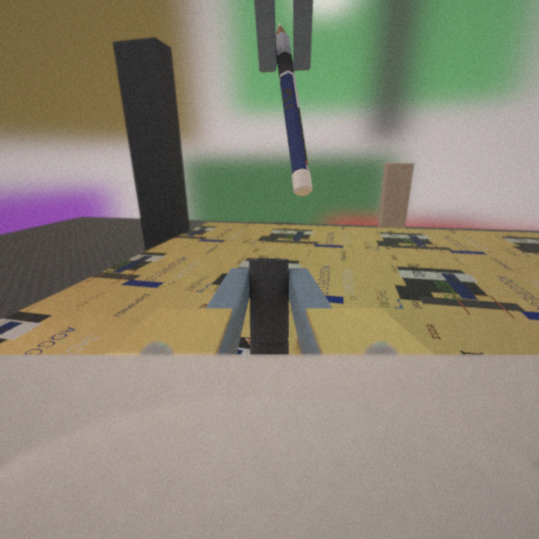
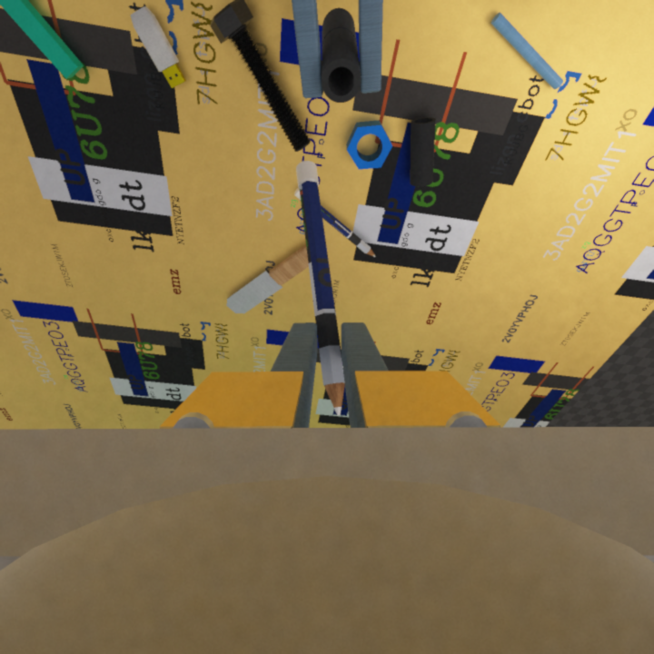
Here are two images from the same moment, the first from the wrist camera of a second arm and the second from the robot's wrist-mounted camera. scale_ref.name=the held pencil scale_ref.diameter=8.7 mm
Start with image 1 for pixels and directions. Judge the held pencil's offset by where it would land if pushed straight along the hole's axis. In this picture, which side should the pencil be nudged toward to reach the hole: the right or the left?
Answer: It should be nudged toward the left.
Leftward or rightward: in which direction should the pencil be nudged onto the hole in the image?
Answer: Leftward
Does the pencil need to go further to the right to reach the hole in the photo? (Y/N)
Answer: N
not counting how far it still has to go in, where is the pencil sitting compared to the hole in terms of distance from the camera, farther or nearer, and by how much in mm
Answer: farther, 19.1 mm
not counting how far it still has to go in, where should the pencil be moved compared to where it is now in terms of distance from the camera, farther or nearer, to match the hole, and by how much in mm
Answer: nearer, 19.1 mm
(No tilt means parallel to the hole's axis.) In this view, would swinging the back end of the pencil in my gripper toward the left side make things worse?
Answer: Yes
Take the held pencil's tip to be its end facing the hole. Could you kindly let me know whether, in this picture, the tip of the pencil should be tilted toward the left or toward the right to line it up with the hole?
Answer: The tip should be tilted toward the left.
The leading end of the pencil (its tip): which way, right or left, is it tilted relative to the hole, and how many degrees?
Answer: Right, 7°
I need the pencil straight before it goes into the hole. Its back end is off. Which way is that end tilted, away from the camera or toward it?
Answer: Away from the camera.
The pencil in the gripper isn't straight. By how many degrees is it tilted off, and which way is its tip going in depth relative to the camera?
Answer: 19°, tip toward the camera
